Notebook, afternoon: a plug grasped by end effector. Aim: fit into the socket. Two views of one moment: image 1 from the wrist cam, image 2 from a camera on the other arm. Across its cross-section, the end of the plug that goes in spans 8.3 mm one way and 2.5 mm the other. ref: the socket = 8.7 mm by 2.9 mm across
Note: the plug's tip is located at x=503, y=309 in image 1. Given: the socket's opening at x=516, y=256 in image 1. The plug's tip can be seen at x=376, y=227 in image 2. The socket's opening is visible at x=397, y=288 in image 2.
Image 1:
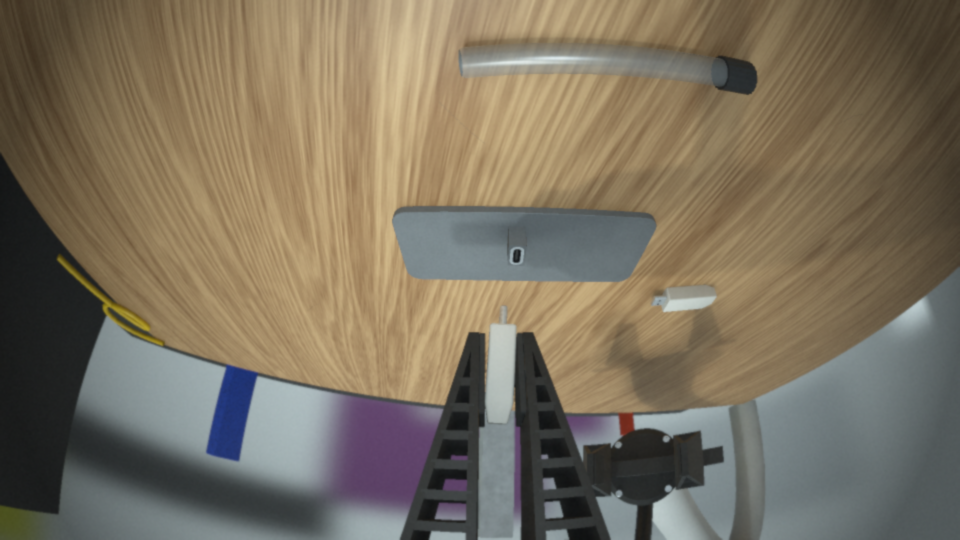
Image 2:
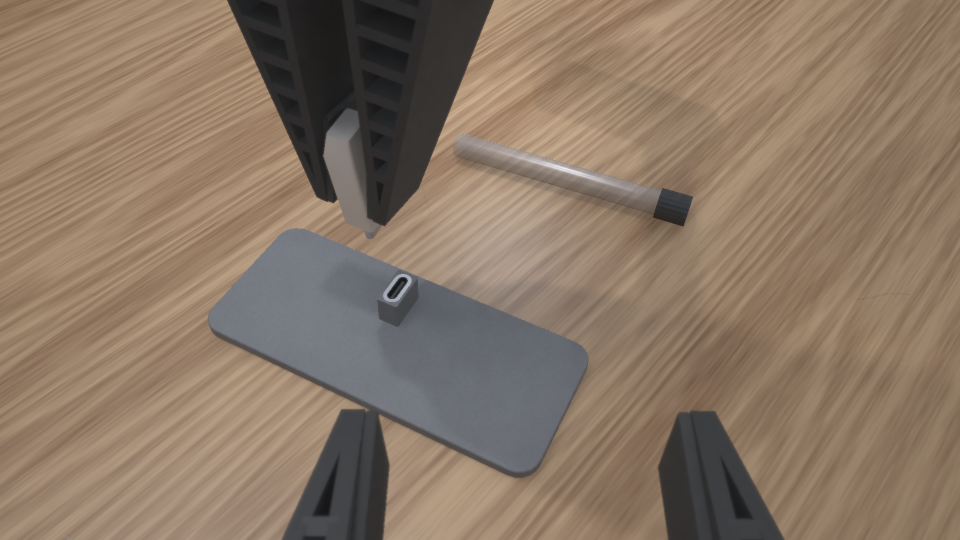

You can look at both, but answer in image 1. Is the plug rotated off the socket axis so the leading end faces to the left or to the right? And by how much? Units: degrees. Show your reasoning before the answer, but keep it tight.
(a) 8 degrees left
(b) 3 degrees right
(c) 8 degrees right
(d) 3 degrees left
Leading end at x=503, y=309
30 mm back along its center line: x=498, y=399
If it were straight, that would be at x=503, y=397
The difference has a component of 4.9 px to the left
At about 3.3 px/mm, that's 4.9 / 3.3 = 1.5 mm
Its back end leans asin(1.5 / 30) = 3° that way, so its leading end points to the right
So: b

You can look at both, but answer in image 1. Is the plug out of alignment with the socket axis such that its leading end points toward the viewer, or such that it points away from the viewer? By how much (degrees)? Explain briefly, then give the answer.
Leading end at x=503, y=309
30 mm back along its center line: x=498, y=399
If it were straight, that would be at x=503, y=397
The difference has a component of 3.2 px away from the viewer
At about 0.8 px/mm, that's 3.2 / 0.8 = 4.0 mm
Its back end leans asin(4.0 / 30) = 8° that way, so its leading end points toward the viewer
So: toward, 8 degrees

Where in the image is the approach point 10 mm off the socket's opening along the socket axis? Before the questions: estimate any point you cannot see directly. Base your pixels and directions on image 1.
x=517, y=278

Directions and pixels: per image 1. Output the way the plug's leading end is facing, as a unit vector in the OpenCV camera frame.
[0.07, -0.89, 0.46]

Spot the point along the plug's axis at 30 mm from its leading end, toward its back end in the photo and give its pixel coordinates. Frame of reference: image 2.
x=354, y=148

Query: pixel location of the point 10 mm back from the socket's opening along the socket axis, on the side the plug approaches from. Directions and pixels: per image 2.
x=395, y=264

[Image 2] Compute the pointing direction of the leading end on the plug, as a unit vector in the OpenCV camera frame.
[0.06, 0.56, 0.83]

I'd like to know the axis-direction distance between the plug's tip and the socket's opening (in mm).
22.4 mm

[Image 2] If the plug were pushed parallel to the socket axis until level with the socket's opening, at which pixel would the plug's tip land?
x=381, y=281

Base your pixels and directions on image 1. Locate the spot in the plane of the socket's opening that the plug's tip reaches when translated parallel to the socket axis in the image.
x=503, y=256
